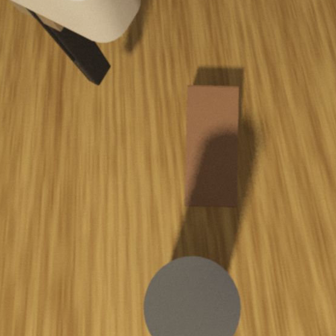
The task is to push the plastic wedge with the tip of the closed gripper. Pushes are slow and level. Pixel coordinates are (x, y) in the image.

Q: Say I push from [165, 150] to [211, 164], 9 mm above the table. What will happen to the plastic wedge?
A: It slides, and turns counterclockwise by about 35° (seen from above).

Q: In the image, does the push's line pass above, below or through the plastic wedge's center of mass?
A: Below it
